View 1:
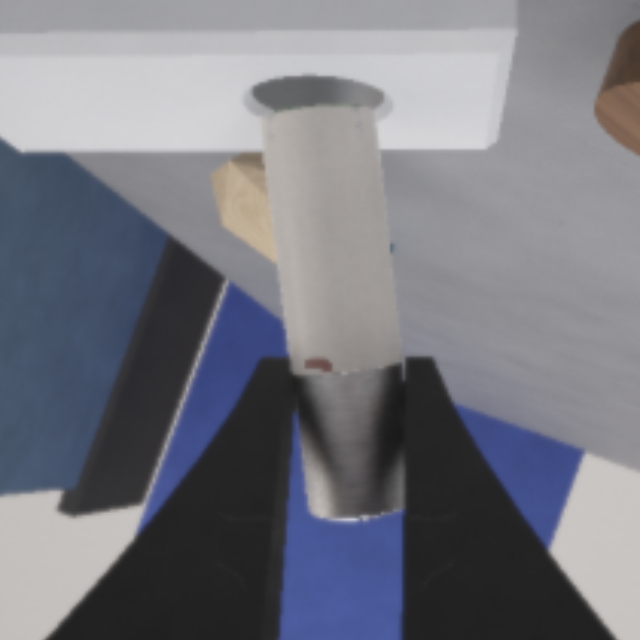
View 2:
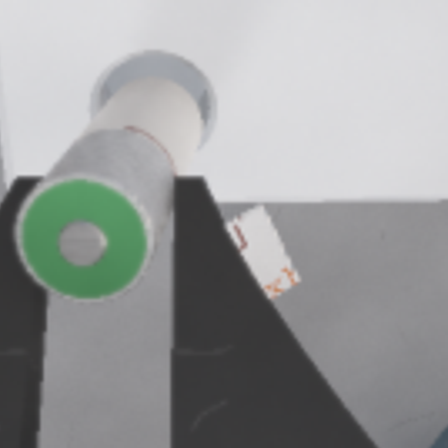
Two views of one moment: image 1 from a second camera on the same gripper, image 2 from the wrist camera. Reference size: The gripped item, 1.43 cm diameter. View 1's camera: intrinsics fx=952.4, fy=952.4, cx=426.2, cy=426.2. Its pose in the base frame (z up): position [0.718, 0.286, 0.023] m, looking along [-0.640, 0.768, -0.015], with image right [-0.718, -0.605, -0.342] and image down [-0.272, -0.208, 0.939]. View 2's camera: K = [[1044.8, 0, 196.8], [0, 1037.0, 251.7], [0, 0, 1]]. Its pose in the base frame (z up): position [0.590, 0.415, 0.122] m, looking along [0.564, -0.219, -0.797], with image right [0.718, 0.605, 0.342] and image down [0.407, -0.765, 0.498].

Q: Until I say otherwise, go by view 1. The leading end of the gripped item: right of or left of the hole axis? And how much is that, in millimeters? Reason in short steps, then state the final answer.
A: Leading end at (317, 113), hole at (318, 104)
Gap along the axis ≈ 1.6 mm
Pushed straight in, it lands at (317, 100)
Its miss has a component of 1.4 px left
Scale that way ≈ 8.15 px/mm
Offset = 1.4 / 8.15 = 0.2 mm
Answer: Left, 0.2 mm

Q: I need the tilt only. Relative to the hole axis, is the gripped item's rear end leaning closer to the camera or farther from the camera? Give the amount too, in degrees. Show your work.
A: If it were straight, the gripped item would be seen about 71° from end-on
It's seen about 82° from end-on
Its rear end leans 82 - 71 = 11° farther from the camera, so its leading end points closer to the camera
Answer: Farther, 11°

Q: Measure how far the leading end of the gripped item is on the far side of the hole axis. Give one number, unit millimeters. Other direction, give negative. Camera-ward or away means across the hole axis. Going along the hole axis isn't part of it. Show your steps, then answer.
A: View 1: leading end at (317, 113), hole at (318, 104)
View 2: leading end at (153, 124), hole at (153, 110)
Let g be the gap along the axis, d the offset away from view 1's camera, and s the offset to the right in view 1
s ≈ -0.2 mm
In view 1 it looks 1.0 mm out along the axis: 0.94 g + 0.34 d = 1.0
In view 2 it looks 2.1 mm out along the axis: 0.42 g - 0.91 d - 0.01 s = 2.1
Solving: g = 1.6 mm, d = -1.6 mm
Answer: -1.6

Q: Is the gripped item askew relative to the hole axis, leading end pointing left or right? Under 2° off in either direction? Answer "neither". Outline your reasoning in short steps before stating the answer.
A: Leading end at (317, 113)
50 mm back along its center line: (363, 505)
If it were straight, that would be at (316, 521)
The difference has a component of 49.2 px right
At about 7.91 px/mm, that's 49.2 / 7.91 = 6.2 mm
Its rear end leans asin(6.2 / 50) = 7° that way, so its leading end points left
Answer: Left

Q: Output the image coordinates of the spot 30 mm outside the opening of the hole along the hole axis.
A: (317, 345)

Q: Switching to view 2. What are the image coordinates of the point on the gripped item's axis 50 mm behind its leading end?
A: (83, 240)

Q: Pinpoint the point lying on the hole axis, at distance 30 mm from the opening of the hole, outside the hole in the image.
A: (144, 213)

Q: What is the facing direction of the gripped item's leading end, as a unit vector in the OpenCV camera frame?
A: [0.10, -0.35, 0.93]

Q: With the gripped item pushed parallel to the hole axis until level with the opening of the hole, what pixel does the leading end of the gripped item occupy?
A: (153, 120)

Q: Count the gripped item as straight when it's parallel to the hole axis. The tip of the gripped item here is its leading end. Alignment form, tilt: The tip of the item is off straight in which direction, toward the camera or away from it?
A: The tip is off straight by 11° away from the camera.

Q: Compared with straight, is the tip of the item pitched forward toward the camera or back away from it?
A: The tip is pitched back away from the camera.
